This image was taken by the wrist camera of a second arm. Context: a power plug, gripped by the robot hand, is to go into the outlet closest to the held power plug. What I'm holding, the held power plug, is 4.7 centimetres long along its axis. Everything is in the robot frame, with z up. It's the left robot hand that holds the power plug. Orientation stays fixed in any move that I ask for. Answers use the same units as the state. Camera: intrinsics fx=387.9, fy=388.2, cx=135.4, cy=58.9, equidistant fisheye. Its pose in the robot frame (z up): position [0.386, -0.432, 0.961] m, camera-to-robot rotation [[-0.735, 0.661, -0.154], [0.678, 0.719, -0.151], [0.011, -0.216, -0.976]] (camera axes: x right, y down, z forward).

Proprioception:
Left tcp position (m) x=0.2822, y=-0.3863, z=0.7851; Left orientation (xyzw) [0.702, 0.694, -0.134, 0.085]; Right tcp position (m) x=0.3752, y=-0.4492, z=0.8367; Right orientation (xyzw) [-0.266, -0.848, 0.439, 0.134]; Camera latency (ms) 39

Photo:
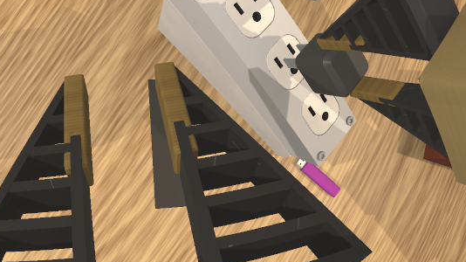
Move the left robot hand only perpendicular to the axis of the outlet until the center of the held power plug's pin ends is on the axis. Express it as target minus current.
x=0.0000, y=0.0000, z=0.0000

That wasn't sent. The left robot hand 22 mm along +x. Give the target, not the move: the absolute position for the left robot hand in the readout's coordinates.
x=0.3042, y=-0.3863, z=0.7851
